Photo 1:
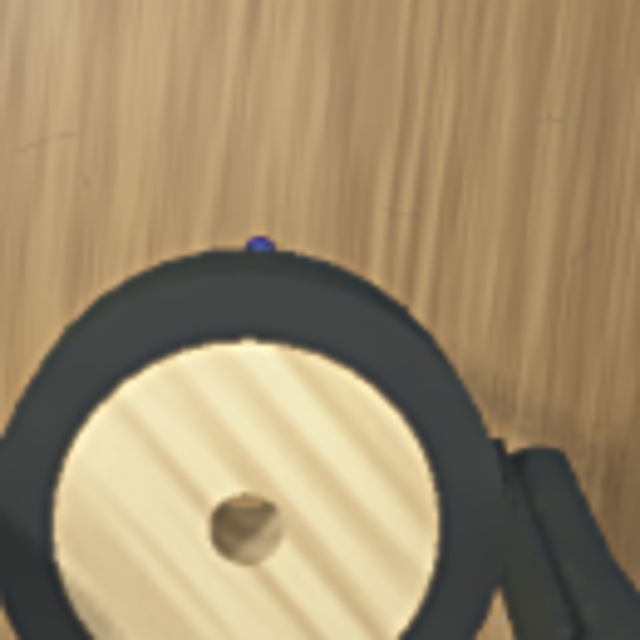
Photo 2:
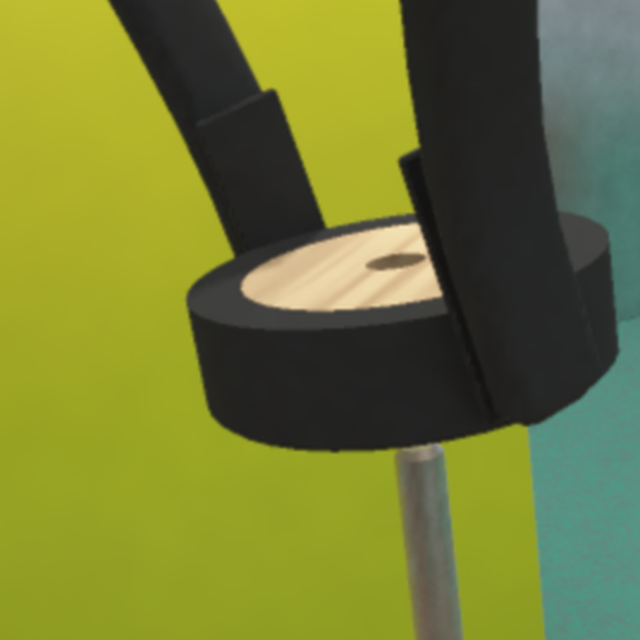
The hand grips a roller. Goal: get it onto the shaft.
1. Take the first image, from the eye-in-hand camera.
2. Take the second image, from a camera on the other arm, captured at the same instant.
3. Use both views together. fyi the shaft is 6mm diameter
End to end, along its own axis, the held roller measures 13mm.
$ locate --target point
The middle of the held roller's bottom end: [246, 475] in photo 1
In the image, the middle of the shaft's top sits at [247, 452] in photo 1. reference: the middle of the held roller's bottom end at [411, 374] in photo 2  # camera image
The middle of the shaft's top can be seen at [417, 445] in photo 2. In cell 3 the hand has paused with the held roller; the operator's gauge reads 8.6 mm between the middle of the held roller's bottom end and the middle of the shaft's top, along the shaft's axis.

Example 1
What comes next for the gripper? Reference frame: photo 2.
Swing the roller's tail end 2° away from the viewer, pivoting on its leading end. Then slide it straight on.
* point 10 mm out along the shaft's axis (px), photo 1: [245, 482]
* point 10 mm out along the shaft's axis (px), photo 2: [408, 363]
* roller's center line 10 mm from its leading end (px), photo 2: [399, 290]
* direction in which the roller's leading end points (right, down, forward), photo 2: [0.15, 0.92, 0.37]
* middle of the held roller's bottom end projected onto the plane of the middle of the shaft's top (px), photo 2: [419, 444]
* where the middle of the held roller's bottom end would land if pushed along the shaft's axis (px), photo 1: [247, 449]
